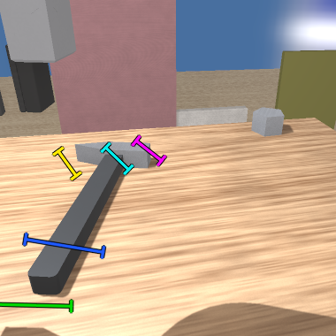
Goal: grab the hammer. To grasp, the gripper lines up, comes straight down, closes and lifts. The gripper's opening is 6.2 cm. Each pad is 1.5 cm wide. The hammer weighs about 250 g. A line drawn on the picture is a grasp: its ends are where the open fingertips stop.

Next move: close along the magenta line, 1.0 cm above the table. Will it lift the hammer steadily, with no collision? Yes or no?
No
